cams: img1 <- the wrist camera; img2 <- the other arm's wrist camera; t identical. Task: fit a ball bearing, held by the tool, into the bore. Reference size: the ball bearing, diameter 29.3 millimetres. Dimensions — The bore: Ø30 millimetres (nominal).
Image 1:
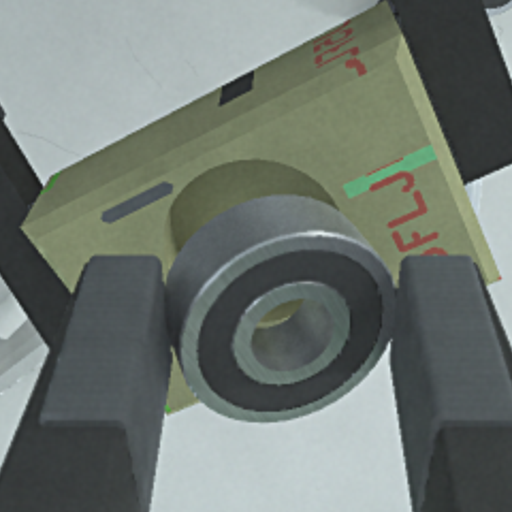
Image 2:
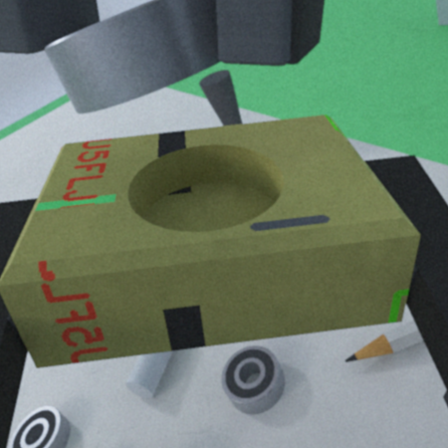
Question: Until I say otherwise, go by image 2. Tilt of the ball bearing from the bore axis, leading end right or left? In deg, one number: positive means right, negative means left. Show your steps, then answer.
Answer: Leading end at (163, 73)
10 mm back along its center line: (136, 10)
If it were straight, that would be at (153, 7)
The difference has a component of 17.9 px left
At about 6.81 px/mm, that's 17.9 / 6.81 = 2.6 mm
Its tail end leans asin(2.6 / 10) = 15° that way, so its leading end points right
So: 15

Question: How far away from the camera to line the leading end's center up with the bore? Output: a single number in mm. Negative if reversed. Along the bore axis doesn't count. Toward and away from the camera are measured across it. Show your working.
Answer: Image 2: leading end at (163, 73), bore at (205, 181)
Image 1: leading end at (268, 293), bore at (254, 246)
Let g be the gap along the axis, d the offset away from image 2's camera, and s the offset to the right in image 2
s ≈ -4.8 mm
In image 2 it looks 17.7 mm out along the axis: 0.84 g + 0.54 d + 0.02 s = 17.7
In image 1 it looks 2.2 mm across the axis (right is positive): 0.54 d - 0.84 s = 2.2
Solving: g = 23.4 mm, d = -3.4 mm
So: 3.4

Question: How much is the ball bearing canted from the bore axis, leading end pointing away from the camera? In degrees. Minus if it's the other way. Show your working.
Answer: If it were straight, the ball bearing would be seen about 72° from end-on
It's seen about 84° from end-on
Its tail end leans 84 - 72 = 12° away from the camera, so its leading end points towards the camera
So: -12

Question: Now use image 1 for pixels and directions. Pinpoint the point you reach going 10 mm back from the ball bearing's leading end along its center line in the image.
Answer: (293, 336)

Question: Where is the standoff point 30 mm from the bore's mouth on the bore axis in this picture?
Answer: (248, 354)

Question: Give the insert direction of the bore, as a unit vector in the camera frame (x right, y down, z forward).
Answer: [0.00, -0.58, 0.81]

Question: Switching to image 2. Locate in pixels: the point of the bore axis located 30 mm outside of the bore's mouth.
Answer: (187, 22)

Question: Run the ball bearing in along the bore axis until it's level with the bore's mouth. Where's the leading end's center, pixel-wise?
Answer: (181, 195)

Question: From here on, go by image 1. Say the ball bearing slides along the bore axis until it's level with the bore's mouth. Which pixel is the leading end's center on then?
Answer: (270, 216)

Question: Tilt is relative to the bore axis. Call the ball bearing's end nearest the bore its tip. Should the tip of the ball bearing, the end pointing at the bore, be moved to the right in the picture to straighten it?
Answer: Yes

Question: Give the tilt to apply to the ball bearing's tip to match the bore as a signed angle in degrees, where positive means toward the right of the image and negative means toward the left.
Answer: +19°
